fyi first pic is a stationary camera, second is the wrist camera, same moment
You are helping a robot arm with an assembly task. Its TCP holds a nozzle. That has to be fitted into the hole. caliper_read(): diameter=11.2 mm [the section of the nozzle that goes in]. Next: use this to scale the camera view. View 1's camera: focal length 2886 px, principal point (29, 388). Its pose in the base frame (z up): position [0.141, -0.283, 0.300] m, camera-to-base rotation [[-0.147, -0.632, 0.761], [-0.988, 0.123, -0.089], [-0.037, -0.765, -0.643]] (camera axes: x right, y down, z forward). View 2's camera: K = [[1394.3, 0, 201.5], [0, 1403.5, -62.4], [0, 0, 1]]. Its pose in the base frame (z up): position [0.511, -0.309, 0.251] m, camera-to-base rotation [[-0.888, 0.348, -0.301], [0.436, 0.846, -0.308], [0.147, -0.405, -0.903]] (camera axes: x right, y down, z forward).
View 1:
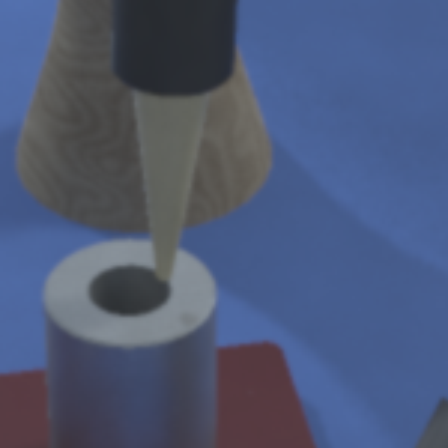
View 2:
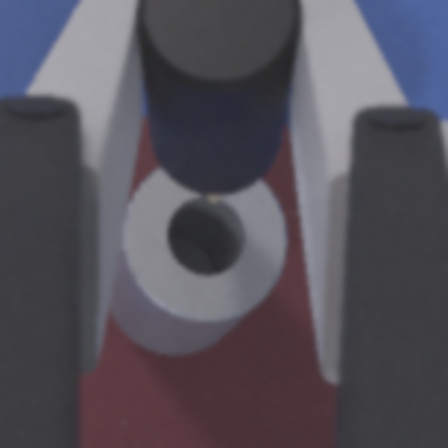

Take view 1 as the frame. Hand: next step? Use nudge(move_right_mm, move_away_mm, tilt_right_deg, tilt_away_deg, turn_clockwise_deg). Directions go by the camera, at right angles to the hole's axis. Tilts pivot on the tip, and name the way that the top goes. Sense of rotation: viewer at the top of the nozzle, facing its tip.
nudge(-4.9, 2.1, -3, -8, 0)

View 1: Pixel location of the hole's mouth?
(129, 290)

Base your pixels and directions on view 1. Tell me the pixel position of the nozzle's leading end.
(164, 276)

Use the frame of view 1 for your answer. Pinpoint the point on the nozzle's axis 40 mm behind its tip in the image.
(174, 18)

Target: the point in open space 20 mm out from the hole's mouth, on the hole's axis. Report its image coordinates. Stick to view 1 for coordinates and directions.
(127, 177)

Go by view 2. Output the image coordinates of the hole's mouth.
(206, 235)

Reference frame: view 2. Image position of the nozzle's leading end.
(214, 194)

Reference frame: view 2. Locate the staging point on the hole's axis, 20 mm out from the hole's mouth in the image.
(228, 204)

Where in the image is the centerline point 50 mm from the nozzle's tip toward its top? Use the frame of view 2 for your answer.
(217, 88)

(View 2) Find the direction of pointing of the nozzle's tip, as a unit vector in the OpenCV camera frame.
[0.00, 0.41, 0.91]

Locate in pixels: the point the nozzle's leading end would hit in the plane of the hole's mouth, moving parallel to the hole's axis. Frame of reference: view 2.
(210, 200)

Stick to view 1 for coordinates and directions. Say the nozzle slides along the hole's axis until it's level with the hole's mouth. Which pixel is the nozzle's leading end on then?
(164, 298)
